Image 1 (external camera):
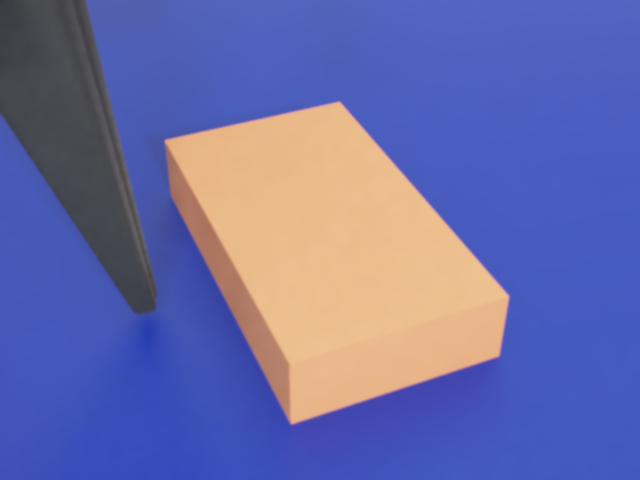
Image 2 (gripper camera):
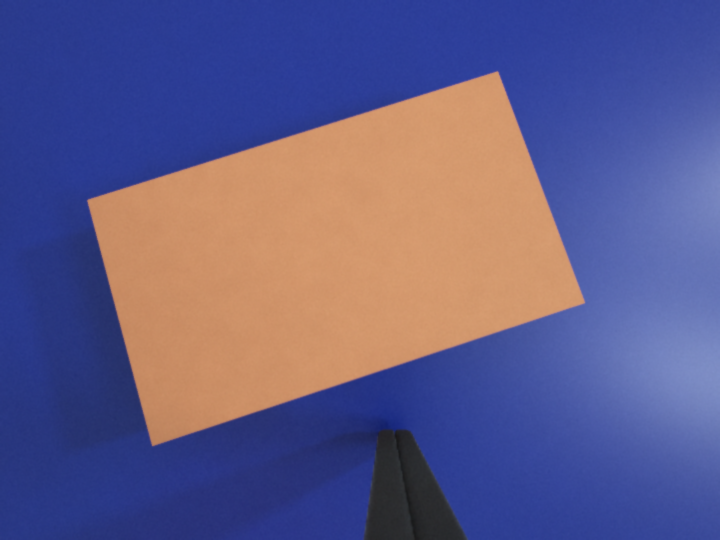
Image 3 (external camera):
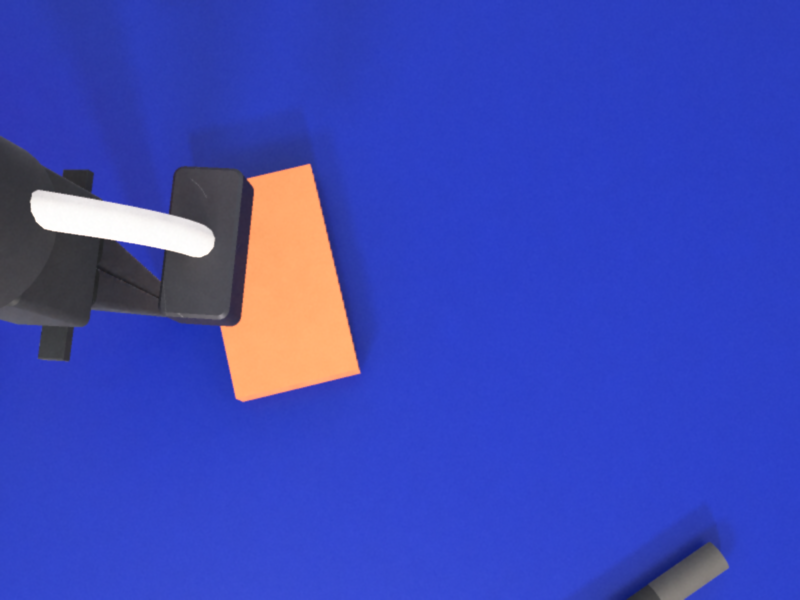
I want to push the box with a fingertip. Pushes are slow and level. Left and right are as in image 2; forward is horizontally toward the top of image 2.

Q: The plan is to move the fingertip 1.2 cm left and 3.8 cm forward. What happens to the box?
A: It slides along with almost no turn.
